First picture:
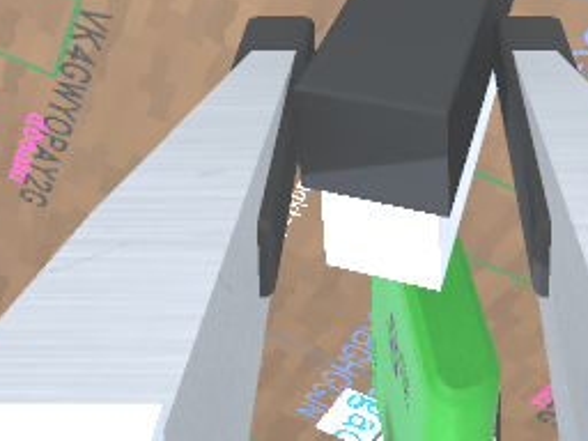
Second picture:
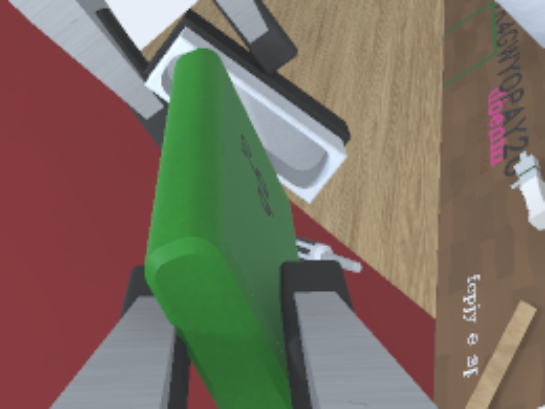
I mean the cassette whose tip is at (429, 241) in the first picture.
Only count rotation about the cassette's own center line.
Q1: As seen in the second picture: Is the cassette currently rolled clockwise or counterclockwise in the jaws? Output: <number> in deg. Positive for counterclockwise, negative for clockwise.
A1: 23
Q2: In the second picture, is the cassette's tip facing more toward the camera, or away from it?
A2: Away
